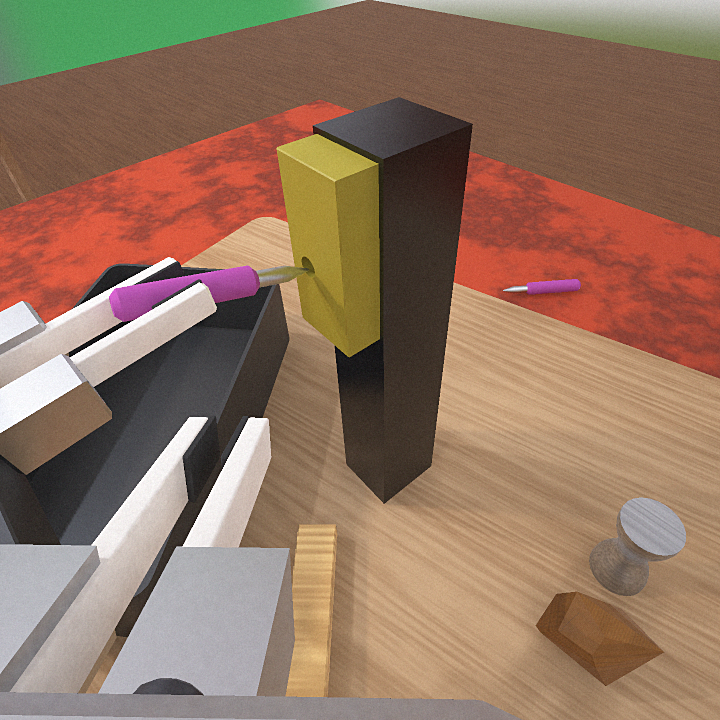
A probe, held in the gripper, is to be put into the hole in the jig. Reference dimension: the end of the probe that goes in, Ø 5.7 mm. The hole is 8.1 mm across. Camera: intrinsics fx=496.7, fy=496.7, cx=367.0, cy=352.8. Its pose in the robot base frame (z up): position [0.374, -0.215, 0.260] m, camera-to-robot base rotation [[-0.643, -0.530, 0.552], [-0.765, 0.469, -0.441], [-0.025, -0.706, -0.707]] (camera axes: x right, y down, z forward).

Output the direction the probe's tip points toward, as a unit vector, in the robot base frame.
[-0.13, -0.97, -0.19]

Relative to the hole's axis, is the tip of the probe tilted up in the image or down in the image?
Down

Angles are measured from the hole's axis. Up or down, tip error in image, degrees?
Down 13°

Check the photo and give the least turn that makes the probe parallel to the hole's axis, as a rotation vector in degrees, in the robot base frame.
[-11, 0, 8]

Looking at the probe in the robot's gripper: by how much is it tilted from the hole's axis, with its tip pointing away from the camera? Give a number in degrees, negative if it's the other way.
1

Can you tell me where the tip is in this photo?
(308, 269)

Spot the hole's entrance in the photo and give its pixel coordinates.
(308, 267)

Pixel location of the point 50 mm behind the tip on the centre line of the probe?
(161, 297)

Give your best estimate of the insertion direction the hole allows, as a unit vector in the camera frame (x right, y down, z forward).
[0.77, -0.47, 0.44]

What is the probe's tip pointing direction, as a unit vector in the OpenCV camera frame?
[0.84, -0.25, 0.49]

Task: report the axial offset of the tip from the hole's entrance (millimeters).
0 mm

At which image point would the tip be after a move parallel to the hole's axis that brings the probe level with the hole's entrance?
(308, 269)

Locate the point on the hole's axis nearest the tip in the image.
(307, 267)
